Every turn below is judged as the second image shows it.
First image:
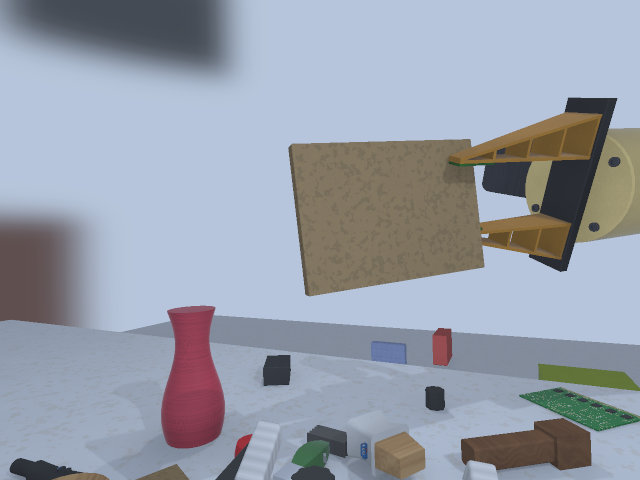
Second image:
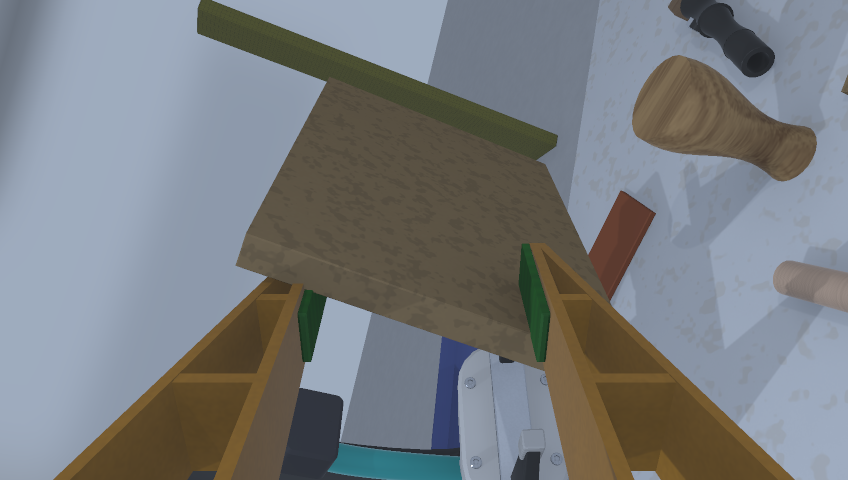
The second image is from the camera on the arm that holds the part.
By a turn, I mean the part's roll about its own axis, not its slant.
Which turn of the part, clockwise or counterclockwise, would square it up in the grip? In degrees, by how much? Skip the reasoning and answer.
22.6 degrees counterclockwise
